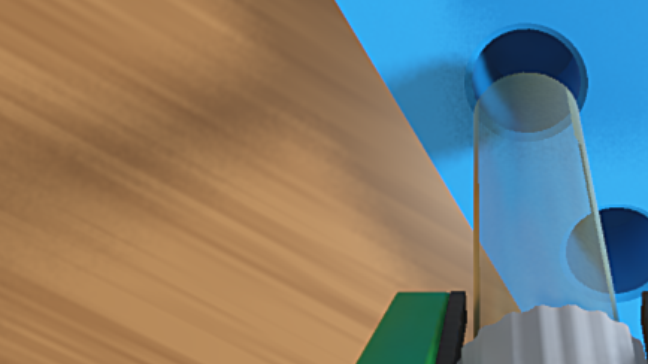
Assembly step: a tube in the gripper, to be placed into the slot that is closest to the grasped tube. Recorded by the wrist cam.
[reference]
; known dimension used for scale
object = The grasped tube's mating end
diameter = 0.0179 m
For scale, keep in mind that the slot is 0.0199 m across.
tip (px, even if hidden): (525, 116)
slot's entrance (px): (526, 84)
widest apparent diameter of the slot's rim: 109 px
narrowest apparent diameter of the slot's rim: 104 px
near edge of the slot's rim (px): (530, 30)
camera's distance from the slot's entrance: 15.4 cm
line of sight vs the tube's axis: 31°
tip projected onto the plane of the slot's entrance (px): (527, 93)
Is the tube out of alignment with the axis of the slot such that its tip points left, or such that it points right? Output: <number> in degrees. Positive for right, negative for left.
-5
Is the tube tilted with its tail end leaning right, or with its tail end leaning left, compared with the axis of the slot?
right
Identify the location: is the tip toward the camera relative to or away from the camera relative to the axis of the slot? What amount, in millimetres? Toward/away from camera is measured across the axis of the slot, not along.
away, 1.8 mm
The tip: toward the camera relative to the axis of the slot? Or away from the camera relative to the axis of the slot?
away
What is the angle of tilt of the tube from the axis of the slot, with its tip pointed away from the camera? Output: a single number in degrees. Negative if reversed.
-11
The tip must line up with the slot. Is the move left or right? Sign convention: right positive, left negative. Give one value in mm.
-0.5
